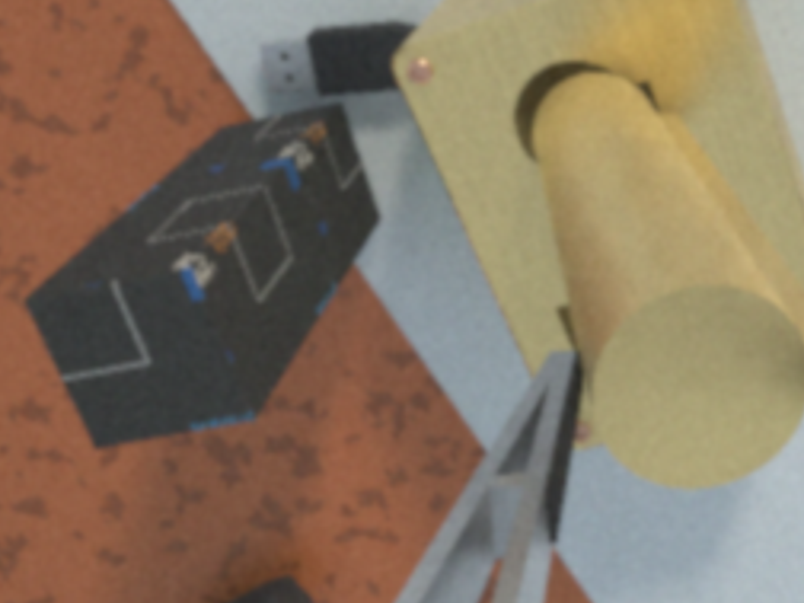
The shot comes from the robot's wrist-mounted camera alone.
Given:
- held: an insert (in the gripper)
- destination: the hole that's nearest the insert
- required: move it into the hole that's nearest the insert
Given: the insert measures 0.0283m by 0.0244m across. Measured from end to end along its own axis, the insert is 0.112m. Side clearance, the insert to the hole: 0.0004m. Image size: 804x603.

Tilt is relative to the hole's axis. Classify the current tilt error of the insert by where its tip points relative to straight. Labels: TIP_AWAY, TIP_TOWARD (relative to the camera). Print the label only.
TIP_AWAY
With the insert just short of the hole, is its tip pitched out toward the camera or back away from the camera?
Back away from the camera
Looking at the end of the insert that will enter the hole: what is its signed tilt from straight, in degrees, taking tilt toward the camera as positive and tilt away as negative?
-8°
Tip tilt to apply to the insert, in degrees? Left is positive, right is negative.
-9°
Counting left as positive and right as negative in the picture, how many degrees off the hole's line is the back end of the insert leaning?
-9°
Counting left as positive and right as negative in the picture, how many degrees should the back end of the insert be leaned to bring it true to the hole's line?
9°
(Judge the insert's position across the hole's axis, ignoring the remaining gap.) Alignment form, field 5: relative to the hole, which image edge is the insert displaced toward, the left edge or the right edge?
Right edge
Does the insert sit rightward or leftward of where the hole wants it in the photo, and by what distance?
Rightward, 4.2 mm
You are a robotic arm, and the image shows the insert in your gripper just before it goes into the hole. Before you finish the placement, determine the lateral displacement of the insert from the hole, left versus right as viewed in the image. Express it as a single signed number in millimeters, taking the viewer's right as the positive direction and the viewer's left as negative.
+4.2 mm
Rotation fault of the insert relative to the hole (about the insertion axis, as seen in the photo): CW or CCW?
CW
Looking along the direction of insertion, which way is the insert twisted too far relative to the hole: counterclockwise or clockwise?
clockwise
